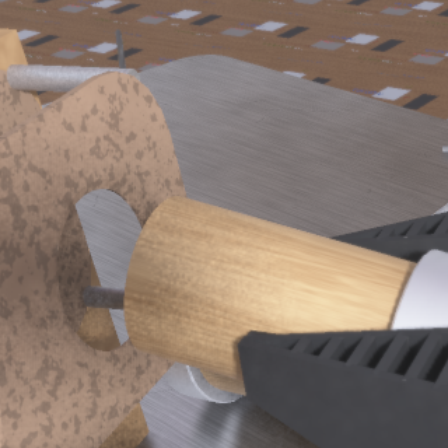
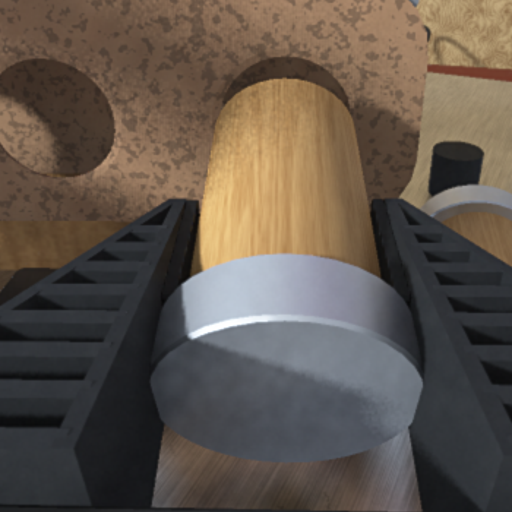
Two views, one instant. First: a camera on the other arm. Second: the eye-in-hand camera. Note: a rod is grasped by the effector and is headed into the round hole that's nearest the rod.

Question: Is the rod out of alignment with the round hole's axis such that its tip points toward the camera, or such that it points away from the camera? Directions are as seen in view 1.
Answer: Toward
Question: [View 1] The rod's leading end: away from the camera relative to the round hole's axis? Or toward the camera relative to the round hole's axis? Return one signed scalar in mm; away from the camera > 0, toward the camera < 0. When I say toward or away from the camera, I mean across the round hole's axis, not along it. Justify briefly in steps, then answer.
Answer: View 1: tip at [164, 275], round hole at [111, 271]
View 2: tip at [284, 140], round hole at [285, 122]
Let g be the gap along the axis, d the offset away from view 1's camera, and s the offset downward in view 1
s ≈ 0.0 mm
In view 1 it looks 9.7 mm out along the axis: 0.83 g + 0.55 d = 9.7
In view 2 it looks -0.2 mm across the axis (right is positive): 0.87 d - 0.49 s = -0.2
Solving: g = 11.8 mm, d = -0.2 mm
Answer: -0.2
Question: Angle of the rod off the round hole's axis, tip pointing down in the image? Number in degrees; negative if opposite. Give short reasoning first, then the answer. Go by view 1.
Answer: Tip at [164, 275]
30 mm back along its center line: [307, 316]
If it were straight, that would be at [304, 285]
The difference has a component of 30.6 px down in the image
At about 5.15 px/mm, that's 30.6 / 5.15 = 5.9 mm
Its back end leans asin(5.9 / 30) = 11° that way, so its tip points up in the image
Answer: -11
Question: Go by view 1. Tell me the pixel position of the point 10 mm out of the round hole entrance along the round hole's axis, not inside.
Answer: [156, 274]
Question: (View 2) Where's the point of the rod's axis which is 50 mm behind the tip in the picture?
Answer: [285, 330]
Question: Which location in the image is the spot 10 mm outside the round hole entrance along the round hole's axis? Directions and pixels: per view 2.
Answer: [285, 137]
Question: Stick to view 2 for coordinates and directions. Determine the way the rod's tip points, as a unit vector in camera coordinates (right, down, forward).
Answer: [0.03, -0.63, 0.78]
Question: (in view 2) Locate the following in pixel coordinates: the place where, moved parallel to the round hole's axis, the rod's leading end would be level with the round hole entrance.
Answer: [284, 121]
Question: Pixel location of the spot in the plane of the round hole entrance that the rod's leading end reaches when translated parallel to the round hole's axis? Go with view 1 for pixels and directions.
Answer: [111, 271]
